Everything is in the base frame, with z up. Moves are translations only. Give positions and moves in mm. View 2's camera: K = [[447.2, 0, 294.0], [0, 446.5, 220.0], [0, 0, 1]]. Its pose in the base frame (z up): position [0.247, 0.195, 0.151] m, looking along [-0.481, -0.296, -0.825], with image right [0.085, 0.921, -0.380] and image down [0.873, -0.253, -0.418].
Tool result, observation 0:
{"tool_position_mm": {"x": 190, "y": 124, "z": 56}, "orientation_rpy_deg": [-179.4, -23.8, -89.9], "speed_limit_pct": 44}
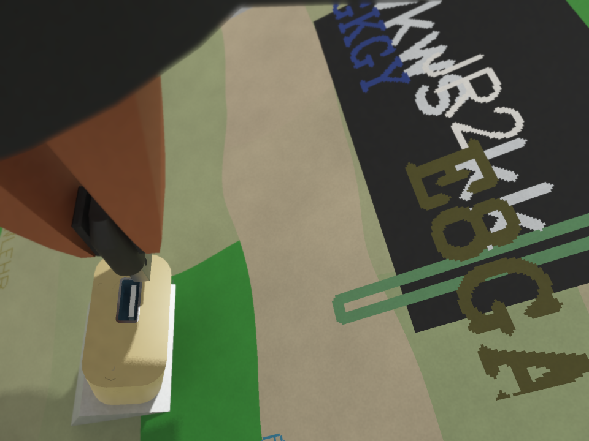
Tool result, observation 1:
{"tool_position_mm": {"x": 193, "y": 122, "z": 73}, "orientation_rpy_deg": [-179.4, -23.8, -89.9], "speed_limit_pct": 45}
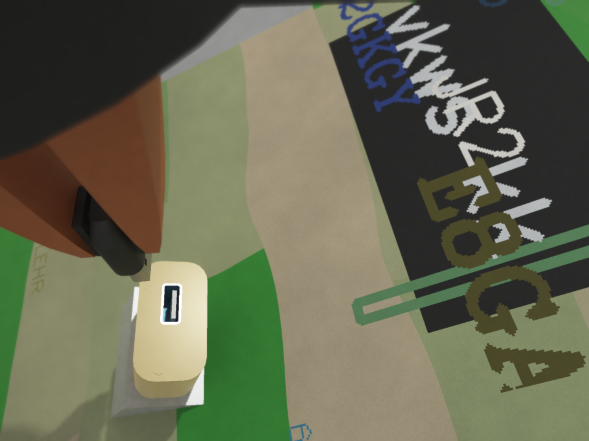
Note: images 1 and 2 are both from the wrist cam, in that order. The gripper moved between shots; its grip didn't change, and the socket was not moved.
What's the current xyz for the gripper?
{"x": 193, "y": 122, "z": 73}

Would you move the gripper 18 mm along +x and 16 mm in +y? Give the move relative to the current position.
{"x": 18, "y": 16, "z": 0}

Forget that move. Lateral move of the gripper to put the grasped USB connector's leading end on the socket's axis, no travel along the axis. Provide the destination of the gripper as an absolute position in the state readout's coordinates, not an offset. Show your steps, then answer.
Now at {"x": 193, "y": 122, "z": 73}
Move by {"x": 5, "y": 7, "z": -6}
x: 193 + 5 = 198
y: 122 + 7 = 129
z: 73 - 6 = 67
Answer: {"x": 198, "y": 129, "z": 67}
